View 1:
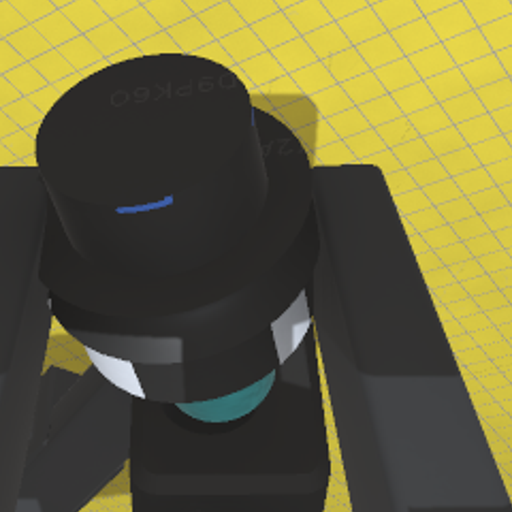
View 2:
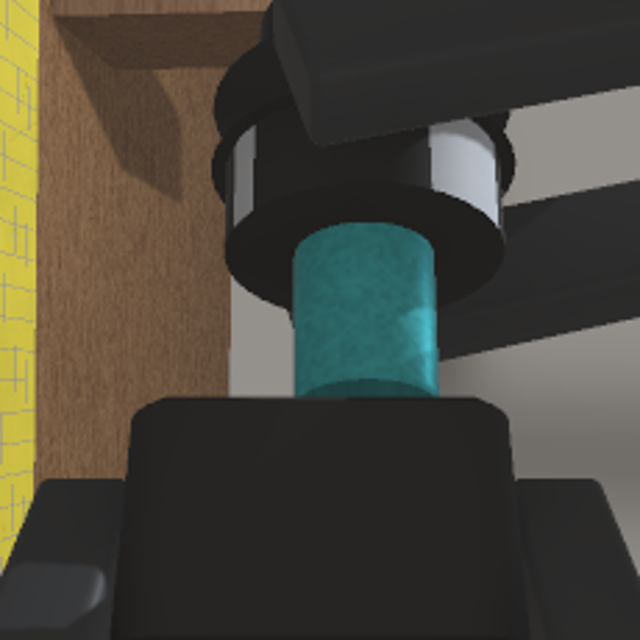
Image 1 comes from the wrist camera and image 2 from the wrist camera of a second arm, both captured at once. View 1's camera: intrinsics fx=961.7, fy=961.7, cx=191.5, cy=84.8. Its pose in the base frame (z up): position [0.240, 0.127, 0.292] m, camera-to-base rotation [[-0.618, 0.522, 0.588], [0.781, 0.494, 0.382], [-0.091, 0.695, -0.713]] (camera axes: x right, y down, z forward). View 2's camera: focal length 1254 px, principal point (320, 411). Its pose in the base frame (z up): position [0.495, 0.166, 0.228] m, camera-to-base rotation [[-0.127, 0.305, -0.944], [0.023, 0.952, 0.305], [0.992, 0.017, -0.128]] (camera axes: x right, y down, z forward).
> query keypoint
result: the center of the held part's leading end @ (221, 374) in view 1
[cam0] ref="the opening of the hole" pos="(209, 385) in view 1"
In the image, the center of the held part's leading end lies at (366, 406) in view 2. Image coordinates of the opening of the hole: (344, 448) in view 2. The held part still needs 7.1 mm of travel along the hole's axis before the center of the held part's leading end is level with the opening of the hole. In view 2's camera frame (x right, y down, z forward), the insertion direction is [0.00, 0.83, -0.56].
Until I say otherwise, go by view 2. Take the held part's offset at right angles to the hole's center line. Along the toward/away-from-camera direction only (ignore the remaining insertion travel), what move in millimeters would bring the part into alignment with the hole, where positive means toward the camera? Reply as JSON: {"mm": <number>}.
{"mm": 2}
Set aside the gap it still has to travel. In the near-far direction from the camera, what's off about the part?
It's too far from the camera.
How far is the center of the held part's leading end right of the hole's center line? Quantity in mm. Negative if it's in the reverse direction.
3
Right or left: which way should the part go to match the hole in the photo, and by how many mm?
Left, 3 mm
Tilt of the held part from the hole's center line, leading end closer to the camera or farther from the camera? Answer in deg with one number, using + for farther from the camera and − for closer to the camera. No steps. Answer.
12
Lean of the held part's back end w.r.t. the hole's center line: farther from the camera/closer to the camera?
closer
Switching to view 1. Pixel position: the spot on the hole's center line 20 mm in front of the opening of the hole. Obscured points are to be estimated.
(211, 310)
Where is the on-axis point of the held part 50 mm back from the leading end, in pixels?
(150, 151)
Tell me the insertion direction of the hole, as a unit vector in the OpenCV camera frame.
[0.00, 0.77, 0.63]
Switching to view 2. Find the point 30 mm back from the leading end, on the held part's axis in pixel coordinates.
(363, 192)
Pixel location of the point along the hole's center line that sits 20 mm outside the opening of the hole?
(343, 313)
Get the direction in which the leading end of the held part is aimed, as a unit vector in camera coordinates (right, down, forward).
[0.00, 0.93, -0.38]
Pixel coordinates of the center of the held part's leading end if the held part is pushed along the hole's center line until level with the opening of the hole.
(367, 456)
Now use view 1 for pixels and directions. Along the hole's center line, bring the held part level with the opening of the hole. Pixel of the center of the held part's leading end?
(220, 399)
